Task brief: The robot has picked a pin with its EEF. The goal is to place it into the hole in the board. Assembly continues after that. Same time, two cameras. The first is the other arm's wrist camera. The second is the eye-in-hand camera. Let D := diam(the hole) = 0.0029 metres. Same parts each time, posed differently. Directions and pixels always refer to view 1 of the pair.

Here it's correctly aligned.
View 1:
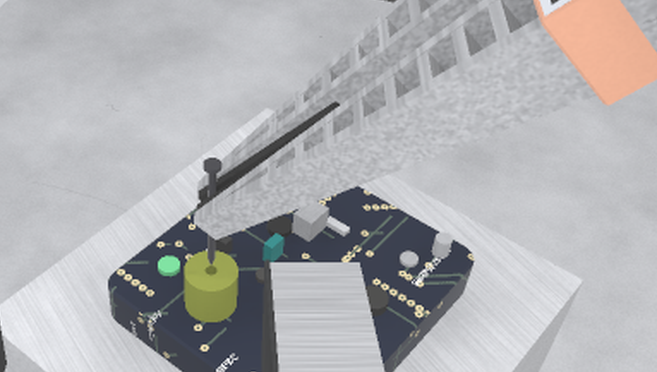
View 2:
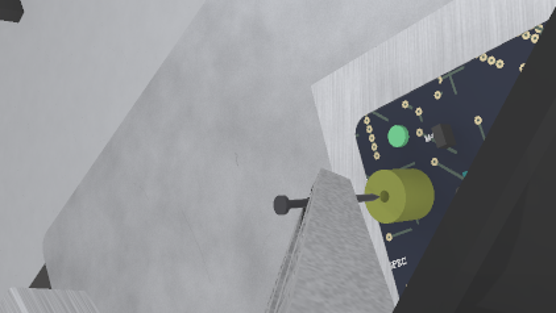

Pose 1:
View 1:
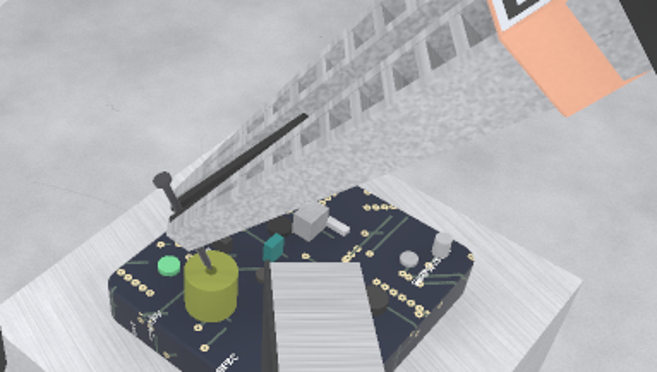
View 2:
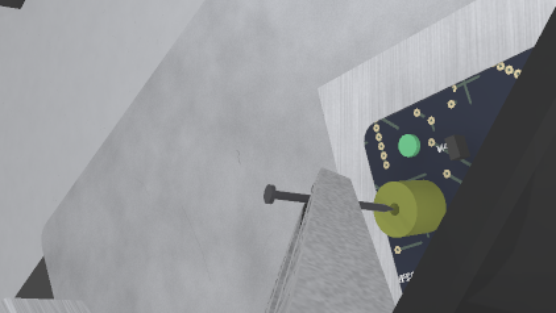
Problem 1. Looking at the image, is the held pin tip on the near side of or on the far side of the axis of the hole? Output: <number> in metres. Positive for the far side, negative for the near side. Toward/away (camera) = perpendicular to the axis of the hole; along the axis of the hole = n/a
0.0000

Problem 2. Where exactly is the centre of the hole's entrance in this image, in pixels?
x=211, y=270

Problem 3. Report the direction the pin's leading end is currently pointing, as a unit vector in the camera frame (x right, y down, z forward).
[0.32, 0.63, 0.71]

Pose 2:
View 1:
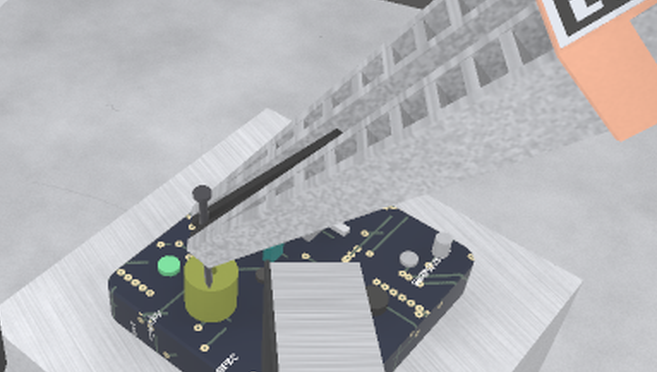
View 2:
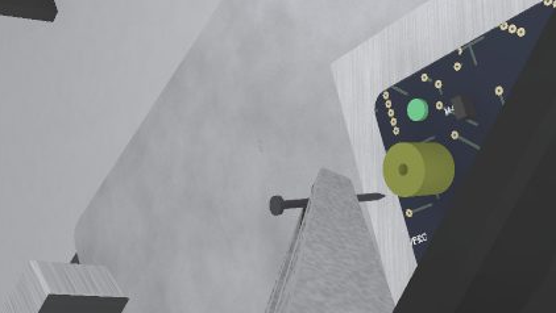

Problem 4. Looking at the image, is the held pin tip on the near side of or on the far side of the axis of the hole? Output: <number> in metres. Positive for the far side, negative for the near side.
-0.0073

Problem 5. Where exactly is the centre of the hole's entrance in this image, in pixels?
x=211, y=270

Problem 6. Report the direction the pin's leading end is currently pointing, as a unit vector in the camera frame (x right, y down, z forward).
[0.04, 0.66, 0.75]

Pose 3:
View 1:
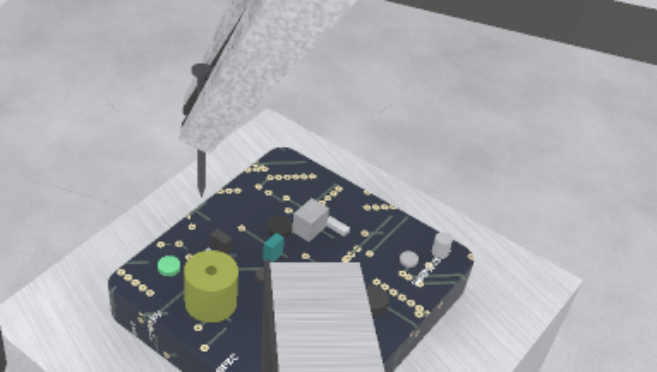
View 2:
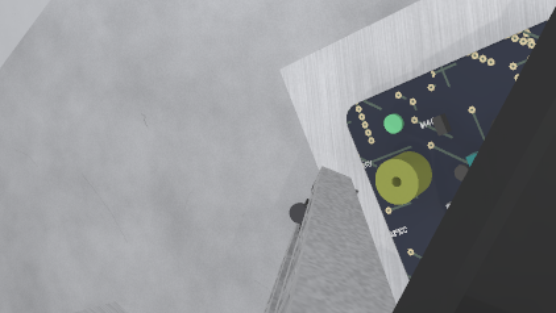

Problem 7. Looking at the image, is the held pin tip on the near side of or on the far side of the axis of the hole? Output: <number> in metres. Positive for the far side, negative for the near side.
0.0018

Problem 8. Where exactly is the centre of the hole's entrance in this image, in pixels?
x=211, y=270

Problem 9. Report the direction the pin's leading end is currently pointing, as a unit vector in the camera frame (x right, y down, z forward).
[-0.01, 0.76, 0.65]

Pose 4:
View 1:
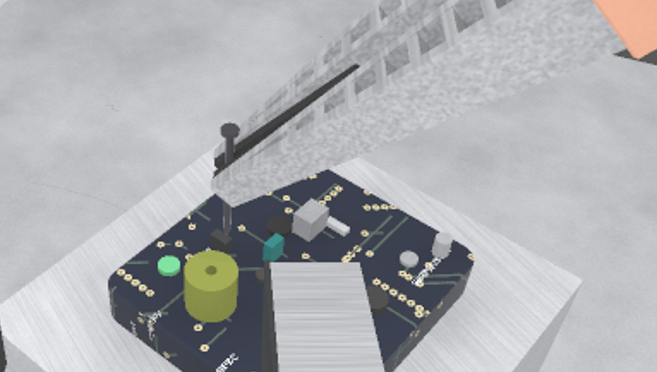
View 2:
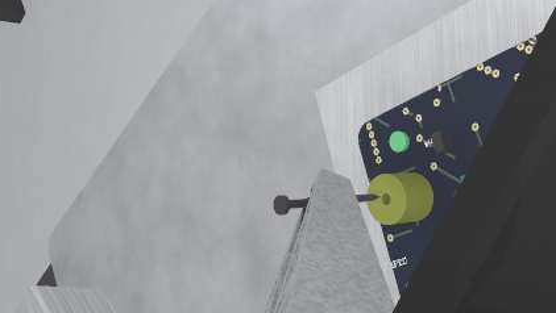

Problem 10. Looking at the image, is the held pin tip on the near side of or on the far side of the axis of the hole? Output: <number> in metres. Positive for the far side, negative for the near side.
0.0035

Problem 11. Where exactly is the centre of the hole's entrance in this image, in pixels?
x=211, y=270

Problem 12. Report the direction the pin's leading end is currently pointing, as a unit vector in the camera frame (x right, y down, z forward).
[-0.02, 0.69, 0.73]

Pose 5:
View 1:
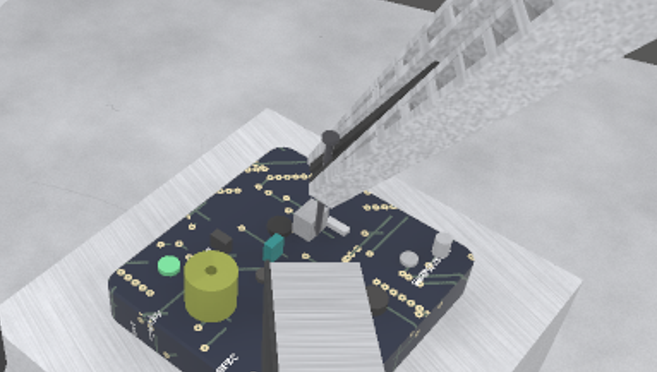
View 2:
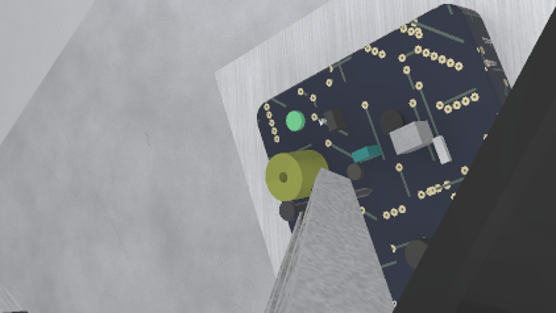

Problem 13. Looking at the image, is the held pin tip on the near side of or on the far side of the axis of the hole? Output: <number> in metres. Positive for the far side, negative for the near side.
0.0138

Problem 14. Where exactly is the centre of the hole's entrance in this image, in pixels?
x=211, y=270

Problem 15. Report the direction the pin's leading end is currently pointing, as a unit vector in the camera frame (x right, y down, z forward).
[-0.02, 0.69, 0.73]
